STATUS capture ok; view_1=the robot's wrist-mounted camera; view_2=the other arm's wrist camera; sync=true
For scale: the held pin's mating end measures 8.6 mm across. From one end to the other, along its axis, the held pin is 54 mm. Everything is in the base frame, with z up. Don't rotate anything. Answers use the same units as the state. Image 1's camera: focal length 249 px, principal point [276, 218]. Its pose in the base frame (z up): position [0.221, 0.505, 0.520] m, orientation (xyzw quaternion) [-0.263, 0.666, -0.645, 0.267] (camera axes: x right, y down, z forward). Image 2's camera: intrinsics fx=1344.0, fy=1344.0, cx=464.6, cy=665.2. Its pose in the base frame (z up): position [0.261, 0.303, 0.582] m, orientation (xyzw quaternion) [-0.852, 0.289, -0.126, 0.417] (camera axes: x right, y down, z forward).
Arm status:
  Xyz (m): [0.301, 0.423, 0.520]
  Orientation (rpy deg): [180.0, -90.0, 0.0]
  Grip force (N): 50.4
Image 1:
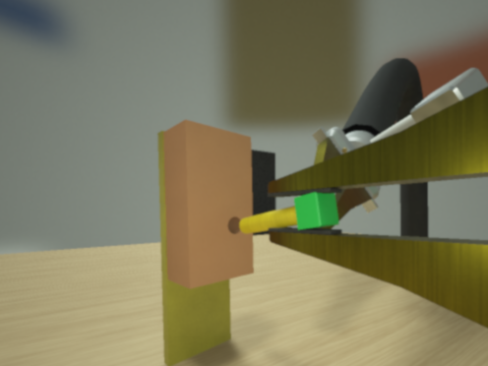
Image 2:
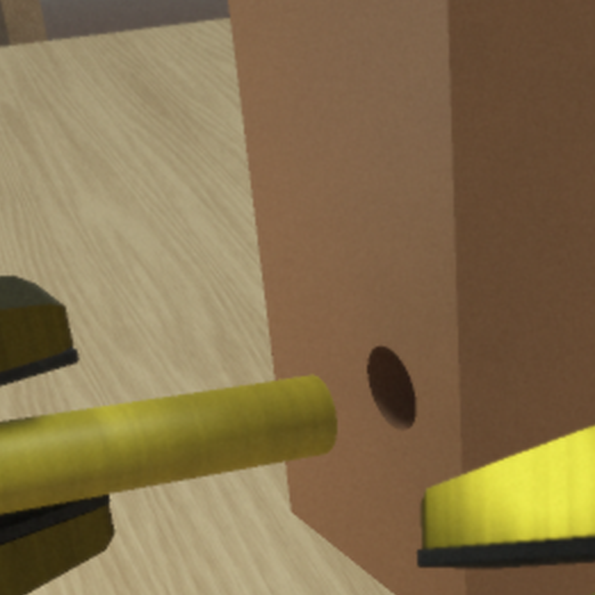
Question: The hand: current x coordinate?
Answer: 0.301
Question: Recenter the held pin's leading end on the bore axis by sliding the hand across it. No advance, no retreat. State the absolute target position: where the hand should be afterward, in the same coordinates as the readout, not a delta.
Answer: [0.301, 0.423, 0.520]
